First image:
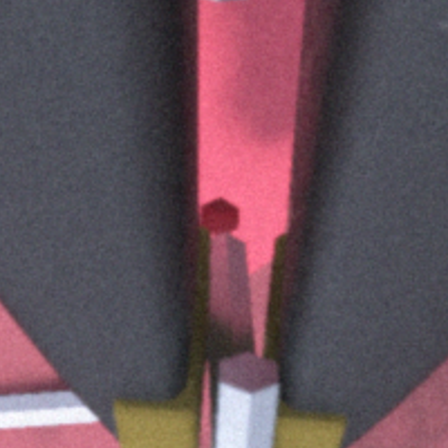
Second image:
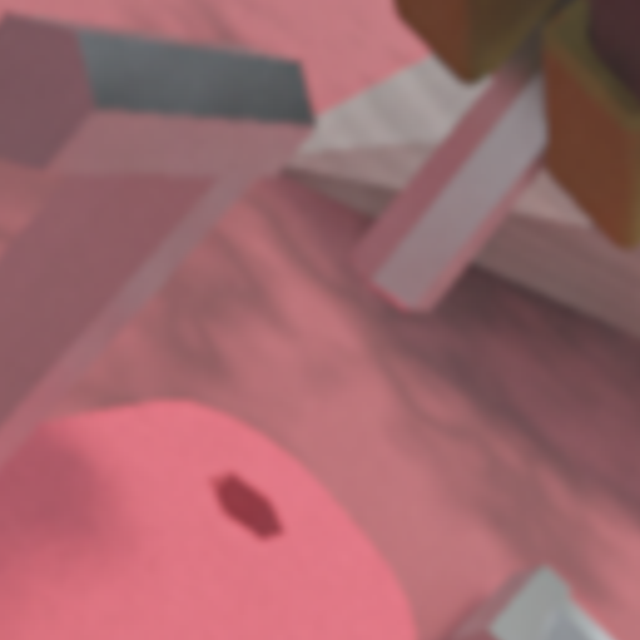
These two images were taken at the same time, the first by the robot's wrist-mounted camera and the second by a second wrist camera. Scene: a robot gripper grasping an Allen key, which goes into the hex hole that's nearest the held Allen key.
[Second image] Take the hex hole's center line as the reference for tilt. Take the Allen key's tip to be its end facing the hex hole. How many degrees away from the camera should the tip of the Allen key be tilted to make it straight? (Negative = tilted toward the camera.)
6°

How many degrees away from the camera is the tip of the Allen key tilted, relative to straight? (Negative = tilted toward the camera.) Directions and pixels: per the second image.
-6°

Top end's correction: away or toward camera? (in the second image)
toward

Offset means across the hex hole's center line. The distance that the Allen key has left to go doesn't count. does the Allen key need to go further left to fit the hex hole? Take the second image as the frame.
no

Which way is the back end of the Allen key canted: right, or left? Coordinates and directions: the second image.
It's canted left.

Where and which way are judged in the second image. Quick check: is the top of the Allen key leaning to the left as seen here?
Yes.

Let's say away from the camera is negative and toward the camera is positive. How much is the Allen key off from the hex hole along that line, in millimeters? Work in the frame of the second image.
+4 mm

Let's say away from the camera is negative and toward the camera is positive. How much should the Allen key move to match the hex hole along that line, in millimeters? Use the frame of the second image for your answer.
-4 mm
